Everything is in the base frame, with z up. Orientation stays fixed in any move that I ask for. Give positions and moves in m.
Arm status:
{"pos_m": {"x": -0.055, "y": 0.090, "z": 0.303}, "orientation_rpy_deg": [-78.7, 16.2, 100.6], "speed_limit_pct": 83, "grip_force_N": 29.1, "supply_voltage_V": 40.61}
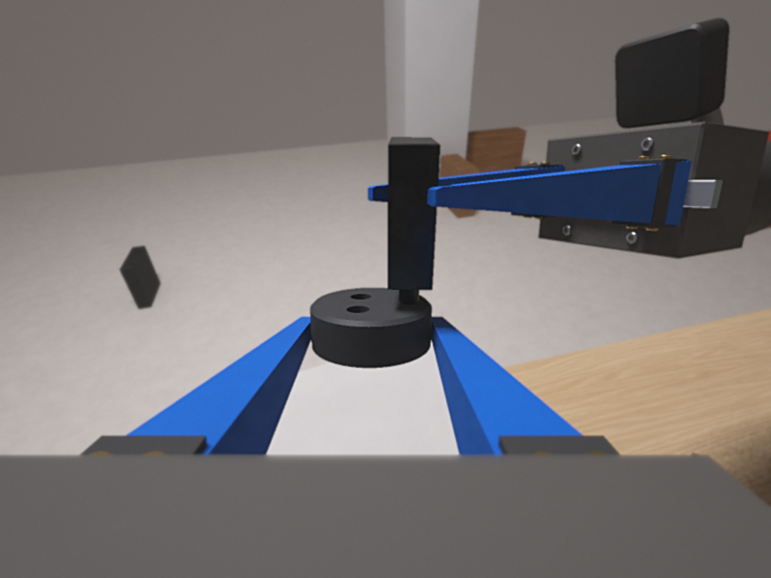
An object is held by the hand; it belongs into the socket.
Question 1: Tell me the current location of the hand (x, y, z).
{"x": -0.055, "y": 0.090, "z": 0.303}

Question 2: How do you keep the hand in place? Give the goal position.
{"x": -0.055, "y": 0.090, "z": 0.303}
